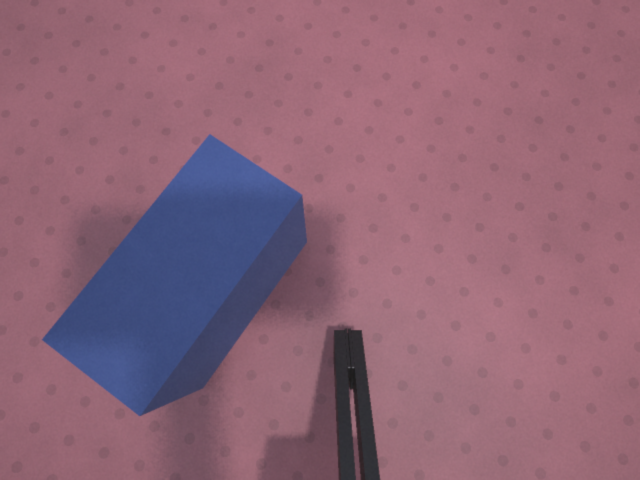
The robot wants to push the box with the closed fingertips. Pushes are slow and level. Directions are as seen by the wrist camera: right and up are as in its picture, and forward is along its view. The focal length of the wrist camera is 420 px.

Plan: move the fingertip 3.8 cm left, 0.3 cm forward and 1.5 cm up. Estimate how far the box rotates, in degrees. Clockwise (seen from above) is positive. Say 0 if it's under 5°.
0

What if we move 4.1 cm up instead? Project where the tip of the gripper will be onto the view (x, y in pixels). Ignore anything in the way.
[347, 216]
